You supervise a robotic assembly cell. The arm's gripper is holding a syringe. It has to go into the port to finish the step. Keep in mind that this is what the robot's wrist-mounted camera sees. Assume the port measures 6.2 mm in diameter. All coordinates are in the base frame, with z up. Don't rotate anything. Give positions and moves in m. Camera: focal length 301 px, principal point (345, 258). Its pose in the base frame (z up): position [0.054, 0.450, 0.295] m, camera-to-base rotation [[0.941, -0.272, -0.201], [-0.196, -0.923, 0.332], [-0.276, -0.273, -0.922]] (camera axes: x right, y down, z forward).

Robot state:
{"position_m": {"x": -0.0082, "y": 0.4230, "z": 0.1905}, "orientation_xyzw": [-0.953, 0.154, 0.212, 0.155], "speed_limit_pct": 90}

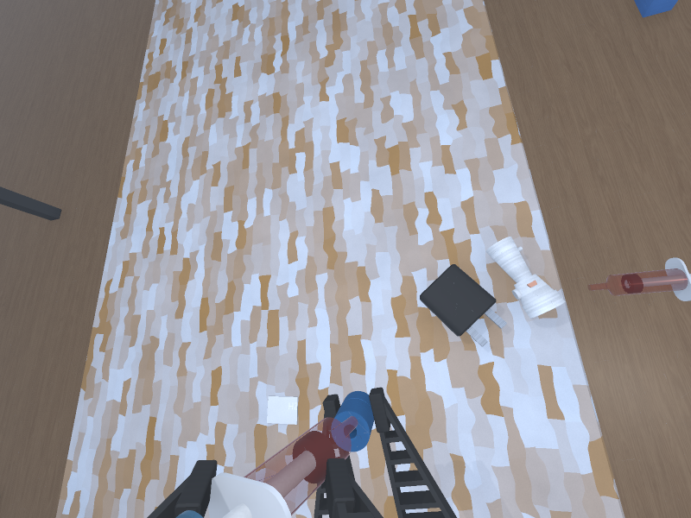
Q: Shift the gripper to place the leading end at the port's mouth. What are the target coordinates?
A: {"x": -0.0117, "y": 0.4186, "z": 0.1865}

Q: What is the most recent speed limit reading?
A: 90%
